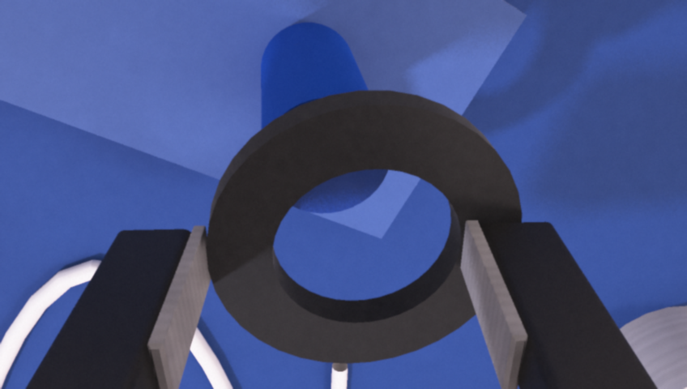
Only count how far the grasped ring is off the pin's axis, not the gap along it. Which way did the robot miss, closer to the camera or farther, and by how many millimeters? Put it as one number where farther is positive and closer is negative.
+14.9 mm
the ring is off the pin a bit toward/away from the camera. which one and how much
away, 14.9 mm
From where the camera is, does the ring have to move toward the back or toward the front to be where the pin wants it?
front
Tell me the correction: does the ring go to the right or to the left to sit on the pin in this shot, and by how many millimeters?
To the left, 2.9 millimeters
